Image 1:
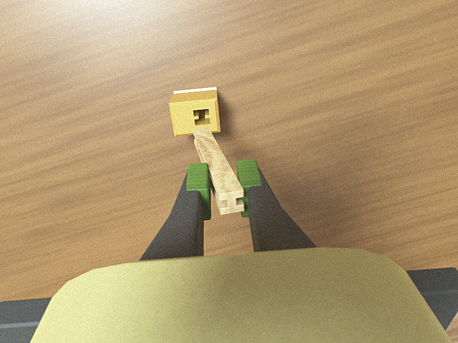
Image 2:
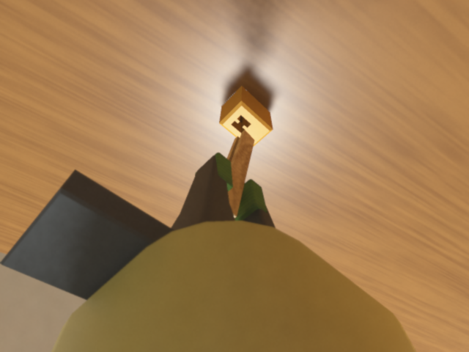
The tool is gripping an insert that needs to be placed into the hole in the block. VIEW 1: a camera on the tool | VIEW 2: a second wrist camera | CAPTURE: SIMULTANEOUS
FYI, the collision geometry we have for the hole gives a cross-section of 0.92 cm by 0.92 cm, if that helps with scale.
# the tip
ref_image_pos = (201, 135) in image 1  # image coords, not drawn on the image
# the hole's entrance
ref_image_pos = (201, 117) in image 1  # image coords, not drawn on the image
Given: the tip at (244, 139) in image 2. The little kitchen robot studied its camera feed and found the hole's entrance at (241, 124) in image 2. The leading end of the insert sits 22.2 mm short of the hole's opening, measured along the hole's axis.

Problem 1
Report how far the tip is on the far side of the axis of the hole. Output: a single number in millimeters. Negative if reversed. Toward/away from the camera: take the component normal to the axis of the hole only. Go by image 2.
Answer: -2.3

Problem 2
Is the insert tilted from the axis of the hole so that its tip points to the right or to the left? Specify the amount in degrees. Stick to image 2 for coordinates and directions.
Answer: right, 7.3°

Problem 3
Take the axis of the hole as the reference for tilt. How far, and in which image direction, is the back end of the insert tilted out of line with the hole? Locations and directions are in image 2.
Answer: 7.3° to the left

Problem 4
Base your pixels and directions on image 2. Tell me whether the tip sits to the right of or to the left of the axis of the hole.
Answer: right

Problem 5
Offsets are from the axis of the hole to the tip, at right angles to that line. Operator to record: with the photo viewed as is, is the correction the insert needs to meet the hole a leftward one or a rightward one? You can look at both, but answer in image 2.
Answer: Leftward

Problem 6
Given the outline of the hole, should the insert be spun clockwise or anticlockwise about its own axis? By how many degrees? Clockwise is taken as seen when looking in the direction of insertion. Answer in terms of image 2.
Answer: anticlockwise, 2.0°

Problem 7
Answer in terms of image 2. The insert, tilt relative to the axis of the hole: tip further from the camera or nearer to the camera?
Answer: further

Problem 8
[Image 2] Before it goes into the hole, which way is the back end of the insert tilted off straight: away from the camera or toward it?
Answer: The back end is tilted 7.4° toward the camera.
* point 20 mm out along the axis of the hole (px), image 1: (200, 128)
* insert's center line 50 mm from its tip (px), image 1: (220, 177)
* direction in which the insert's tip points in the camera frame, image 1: [-0.23, -0.43, 0.87]
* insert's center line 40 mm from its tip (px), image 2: (233, 174)
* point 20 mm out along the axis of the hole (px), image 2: (240, 140)
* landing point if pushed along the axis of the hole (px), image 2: (244, 120)
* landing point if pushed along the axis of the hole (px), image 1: (202, 122)
